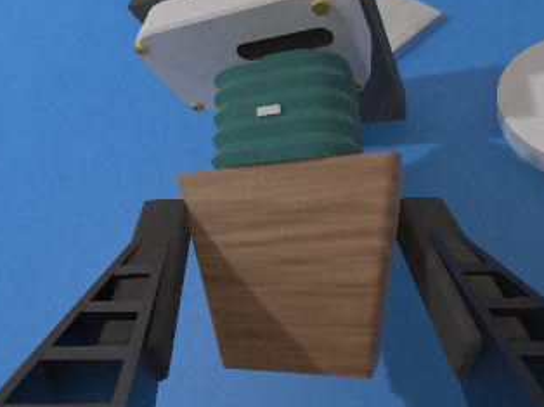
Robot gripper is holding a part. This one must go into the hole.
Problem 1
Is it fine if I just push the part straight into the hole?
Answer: No. Tilt the part's rear end 12 degrees left and 10 degrees to the near side, pivoting on its tip. Roll it 7 degrees counterclockwise, as seen from its rear end. Move the part 1.2 mm left and 2.5 mm to the near side. Then slide it straight in.

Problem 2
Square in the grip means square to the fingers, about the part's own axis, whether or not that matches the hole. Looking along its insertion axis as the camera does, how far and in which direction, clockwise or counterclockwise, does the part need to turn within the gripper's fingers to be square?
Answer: It needs to turn 22° clockwise in the fingers.

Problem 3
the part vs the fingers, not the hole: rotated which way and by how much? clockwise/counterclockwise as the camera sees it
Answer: counterclockwise, 22°
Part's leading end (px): [285, 54]
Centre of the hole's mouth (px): [282, 45]
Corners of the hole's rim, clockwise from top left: [232, 45], [328, 25], [336, 44], [244, 62]
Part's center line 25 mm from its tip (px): [289, 137]
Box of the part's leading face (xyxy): [262, 47, 308, 61]
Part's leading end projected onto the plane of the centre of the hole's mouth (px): [285, 51]
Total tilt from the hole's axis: 15 degrees
